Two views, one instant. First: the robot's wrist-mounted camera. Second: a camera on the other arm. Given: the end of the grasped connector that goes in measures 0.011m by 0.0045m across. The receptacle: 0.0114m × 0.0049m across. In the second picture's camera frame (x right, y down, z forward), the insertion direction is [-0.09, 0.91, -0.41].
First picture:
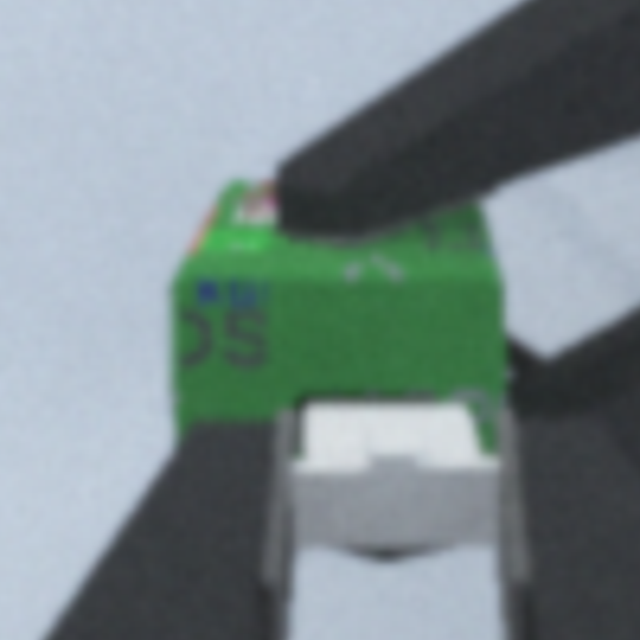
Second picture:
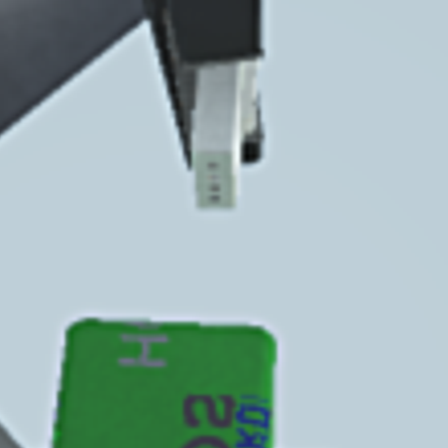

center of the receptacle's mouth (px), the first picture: x=367, y=424
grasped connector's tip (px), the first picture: x=386, y=437
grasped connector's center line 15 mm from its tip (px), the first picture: x=395, y=500
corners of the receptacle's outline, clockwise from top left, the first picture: x=294, y=394, x=439, y=394, x=439, y=454, x=295, y=455
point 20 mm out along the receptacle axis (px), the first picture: x=363, y=497
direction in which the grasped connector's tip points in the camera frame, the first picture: [-0.04, -0.23, 0.97]
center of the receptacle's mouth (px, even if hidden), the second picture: x=150, y=370
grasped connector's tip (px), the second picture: x=214, y=182
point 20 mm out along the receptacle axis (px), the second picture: x=167, y=205
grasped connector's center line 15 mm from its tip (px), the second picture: x=223, y=67
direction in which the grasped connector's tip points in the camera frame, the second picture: [-0.08, 0.92, -0.38]
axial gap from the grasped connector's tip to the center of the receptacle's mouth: 22.0 mm
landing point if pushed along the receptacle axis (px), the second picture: x=198, y=365
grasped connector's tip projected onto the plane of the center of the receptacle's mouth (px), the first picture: x=387, y=364
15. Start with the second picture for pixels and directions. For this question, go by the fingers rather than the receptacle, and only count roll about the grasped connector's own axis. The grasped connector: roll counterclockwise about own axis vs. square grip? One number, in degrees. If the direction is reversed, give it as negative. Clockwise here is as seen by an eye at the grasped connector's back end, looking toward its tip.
0
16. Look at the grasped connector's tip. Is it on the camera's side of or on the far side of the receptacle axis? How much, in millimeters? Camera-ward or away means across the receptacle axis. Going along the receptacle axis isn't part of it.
camera's side, 2.1 mm
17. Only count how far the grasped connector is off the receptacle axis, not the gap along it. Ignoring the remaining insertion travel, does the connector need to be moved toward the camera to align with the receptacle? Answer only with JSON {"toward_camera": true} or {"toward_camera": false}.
{"toward_camera": false}
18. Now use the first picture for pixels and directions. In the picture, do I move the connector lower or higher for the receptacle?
Move it lower in the picture.
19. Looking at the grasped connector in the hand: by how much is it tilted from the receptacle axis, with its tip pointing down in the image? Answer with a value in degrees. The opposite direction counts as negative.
0
